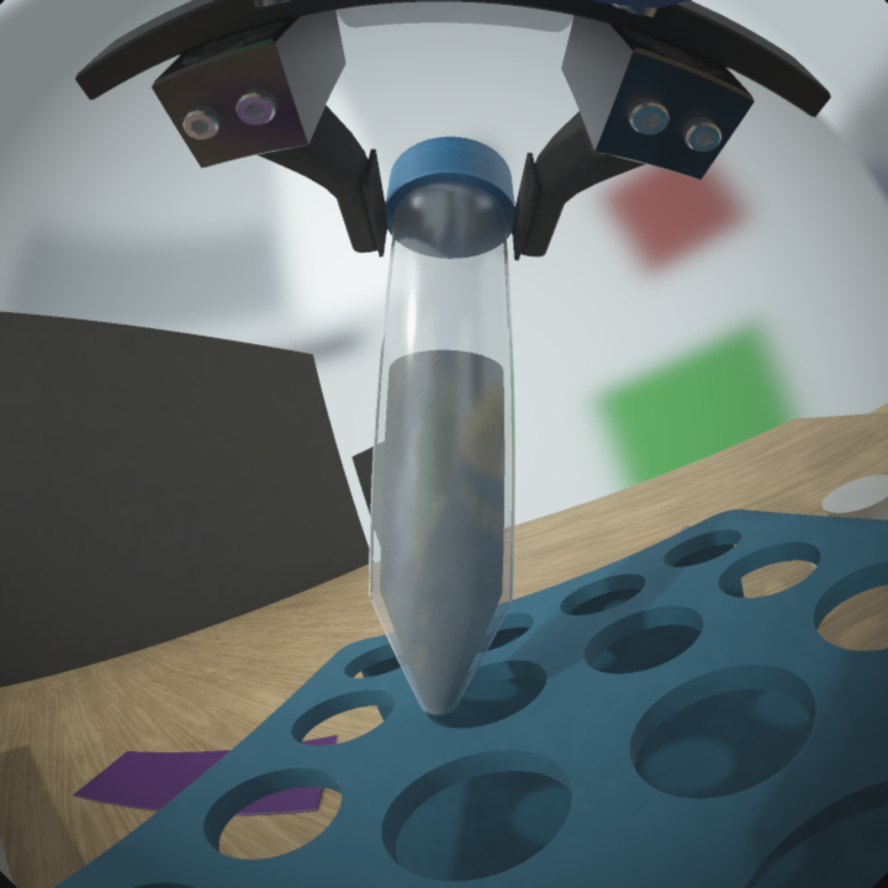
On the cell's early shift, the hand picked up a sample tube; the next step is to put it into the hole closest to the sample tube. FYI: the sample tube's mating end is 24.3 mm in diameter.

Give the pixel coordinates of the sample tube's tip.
x=438, y=706
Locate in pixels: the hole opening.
x=485, y=691
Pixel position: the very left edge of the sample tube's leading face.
x=421, y=707
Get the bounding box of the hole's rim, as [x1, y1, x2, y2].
[426, 660, 546, 728]
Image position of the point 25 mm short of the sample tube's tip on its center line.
x=441, y=578
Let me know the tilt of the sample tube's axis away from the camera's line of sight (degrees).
61
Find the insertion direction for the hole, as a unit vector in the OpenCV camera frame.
[0.32, 0.93, -0.15]
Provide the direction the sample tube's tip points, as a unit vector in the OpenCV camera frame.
[-0.02, 0.98, -0.18]
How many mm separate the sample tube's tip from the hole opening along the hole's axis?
3.4 mm
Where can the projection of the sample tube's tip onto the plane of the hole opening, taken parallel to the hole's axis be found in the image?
x=444, y=720
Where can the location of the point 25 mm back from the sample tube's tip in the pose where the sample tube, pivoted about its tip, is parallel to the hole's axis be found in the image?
x=389, y=585
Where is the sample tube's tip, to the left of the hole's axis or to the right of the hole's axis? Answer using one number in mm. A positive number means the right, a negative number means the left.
-9.4
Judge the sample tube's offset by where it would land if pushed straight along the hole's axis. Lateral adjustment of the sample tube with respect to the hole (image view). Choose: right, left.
Right
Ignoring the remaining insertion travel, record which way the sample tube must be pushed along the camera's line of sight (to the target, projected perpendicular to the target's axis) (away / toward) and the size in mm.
Away, 5.6 mm
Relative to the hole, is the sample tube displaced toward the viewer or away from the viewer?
Toward the viewer
